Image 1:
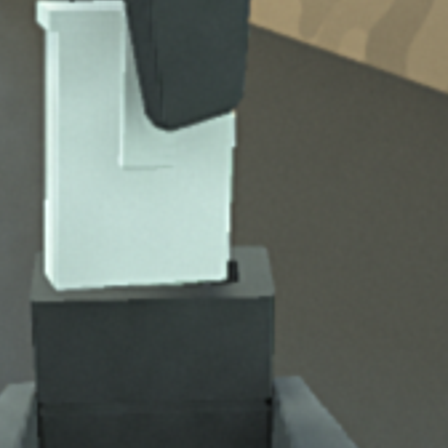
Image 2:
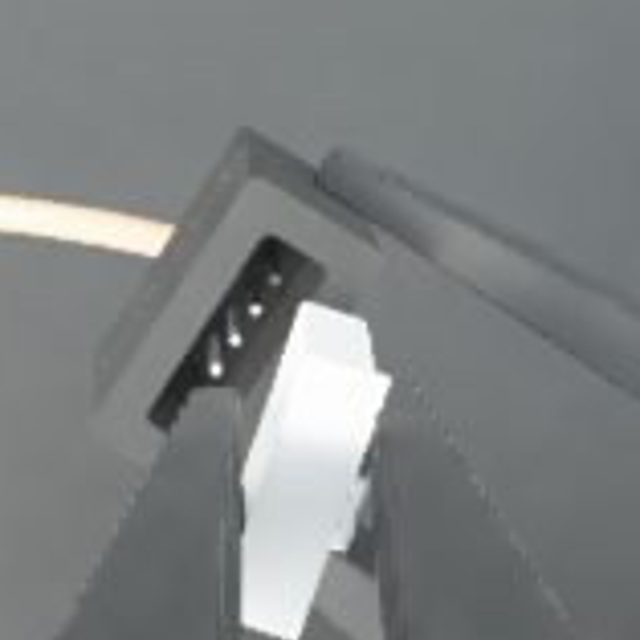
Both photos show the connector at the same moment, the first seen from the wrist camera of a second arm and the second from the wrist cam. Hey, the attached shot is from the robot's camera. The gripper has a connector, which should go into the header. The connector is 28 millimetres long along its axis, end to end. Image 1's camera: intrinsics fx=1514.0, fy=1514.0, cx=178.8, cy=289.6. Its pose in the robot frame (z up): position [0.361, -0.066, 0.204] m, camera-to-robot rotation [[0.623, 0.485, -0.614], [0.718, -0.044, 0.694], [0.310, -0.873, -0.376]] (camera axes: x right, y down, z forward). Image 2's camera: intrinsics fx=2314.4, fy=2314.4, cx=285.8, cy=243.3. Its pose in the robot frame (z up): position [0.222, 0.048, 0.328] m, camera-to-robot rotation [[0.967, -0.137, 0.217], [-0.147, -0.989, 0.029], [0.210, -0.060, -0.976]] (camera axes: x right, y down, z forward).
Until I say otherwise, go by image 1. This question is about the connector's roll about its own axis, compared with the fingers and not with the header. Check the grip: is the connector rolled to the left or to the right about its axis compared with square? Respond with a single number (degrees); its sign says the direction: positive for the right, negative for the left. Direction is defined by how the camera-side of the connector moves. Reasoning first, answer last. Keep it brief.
Across its leading end, its midline runs from [49, 282] to [220, 273]
Square in the fingers, that would run from [61, 292] to [205, 263]
So it's rolled about 21° to the left
Answer: -21
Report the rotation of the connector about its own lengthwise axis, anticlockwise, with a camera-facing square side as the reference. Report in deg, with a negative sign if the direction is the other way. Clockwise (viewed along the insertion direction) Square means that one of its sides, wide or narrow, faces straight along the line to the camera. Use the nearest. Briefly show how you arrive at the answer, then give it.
Across its leading end, its midline runs from [49, 282] to [220, 273]
Square to the camera, that would run from [48, 275] to [223, 280]
So it's rolled about 14° anticlockwise
Answer: 14
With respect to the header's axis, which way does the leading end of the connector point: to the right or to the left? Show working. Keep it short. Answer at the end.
Leading end at [136, 277]
10 mm back along its center line: [138, 183]
If it were straight, that would be at [133, 186]
The difference has a component of 4.8 px to the right
At about 9.98 px/mm, that's 4.8 / 9.98 = 0.5 mm
Its back end leans asin(0.5 / 10) = 3° that way, so its leading end points to the left
Answer: left
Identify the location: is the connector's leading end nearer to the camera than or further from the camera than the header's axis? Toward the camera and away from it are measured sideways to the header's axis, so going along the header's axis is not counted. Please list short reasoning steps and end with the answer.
Image 1: leading end at [136, 277], header at [152, 272]
Image 2: leading end at [299, 414], header at [236, 344]
Let g be the gap along the axis, d the offset away from image 1's camera, and s the offset to the right in image 1
s ≈ -1.7 mm
In image 1 it looks -0.5 mm out along the axis: 0.91 g + 0.41 d = -0.5
In image 2 it looks 4.3 mm across the axis (right is positive): -0.77 d + 0.64 s = 4.3
Solving: g = 2.6 mm, d = -7.0 mm
Answer: nearer
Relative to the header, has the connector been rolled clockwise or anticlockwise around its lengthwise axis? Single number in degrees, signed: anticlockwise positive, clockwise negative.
14
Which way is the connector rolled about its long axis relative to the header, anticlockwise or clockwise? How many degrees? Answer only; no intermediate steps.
anticlockwise, 14°
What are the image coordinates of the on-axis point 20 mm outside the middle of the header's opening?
[148, 94]
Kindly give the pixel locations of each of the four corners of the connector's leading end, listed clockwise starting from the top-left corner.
[44, 274], [212, 264], [227, 281], [54, 291]
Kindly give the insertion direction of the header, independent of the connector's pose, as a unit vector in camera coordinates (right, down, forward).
[0.01, 0.91, 0.42]
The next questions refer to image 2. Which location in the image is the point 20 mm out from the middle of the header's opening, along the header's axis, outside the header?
[246, 418]
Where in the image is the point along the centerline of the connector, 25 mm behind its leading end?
[301, 489]
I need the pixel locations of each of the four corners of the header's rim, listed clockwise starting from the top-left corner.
[266, 229], [331, 270], [207, 457], [142, 419]
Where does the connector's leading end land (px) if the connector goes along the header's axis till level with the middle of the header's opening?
[297, 404]
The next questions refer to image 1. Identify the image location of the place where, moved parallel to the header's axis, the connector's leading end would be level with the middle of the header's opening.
[136, 301]
